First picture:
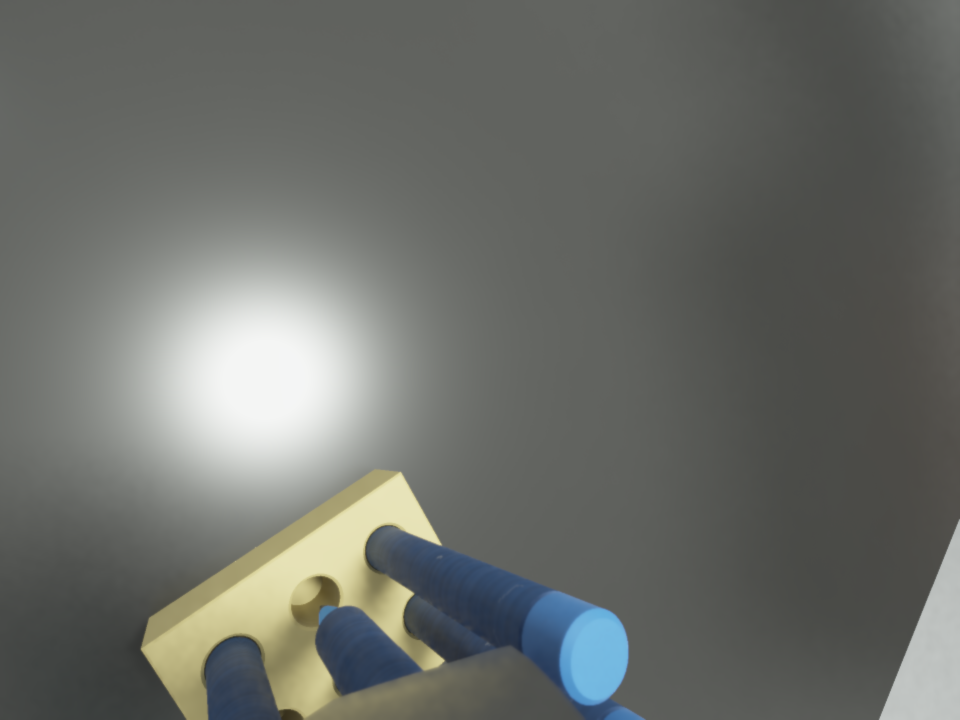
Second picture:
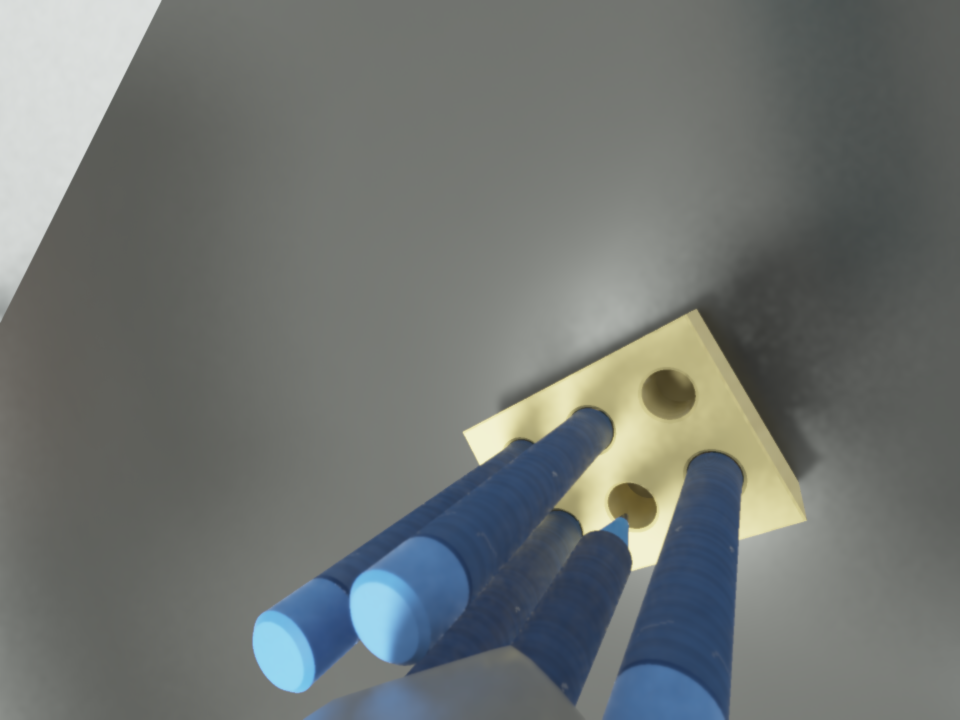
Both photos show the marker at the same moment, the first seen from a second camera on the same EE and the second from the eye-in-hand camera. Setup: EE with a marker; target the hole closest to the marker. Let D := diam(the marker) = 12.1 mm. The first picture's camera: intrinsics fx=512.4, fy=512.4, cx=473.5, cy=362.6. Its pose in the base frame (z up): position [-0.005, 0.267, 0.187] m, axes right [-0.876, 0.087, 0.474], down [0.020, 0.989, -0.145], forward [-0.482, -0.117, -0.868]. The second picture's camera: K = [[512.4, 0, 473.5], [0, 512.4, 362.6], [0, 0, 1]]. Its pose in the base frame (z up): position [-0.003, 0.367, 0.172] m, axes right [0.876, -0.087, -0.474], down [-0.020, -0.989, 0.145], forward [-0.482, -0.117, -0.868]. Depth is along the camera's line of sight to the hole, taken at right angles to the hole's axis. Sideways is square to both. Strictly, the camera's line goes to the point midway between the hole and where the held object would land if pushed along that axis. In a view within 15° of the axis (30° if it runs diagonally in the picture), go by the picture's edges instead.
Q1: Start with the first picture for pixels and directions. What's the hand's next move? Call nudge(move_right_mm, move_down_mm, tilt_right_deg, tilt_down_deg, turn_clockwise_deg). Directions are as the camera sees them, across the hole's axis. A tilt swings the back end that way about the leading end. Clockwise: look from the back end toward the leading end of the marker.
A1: nudge(-0.1, 0.0, 0, 0, 0)
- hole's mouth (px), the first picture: (316, 601)
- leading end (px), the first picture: (321, 607)
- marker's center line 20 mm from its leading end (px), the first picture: (341, 632)
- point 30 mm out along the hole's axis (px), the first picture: (345, 638)
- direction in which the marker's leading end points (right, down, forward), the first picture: [-0.47, 0.14, 0.87]
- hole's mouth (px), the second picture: (631, 506)
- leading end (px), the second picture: (626, 515)
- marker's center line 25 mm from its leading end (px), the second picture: (601, 562)
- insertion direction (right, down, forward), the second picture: [0.47, -0.14, 0.87]
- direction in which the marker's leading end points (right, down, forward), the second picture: [0.47, -0.14, 0.87]
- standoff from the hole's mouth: 6 mm
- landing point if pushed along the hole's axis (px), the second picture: (630, 506)
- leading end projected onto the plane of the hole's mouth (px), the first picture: (317, 601)
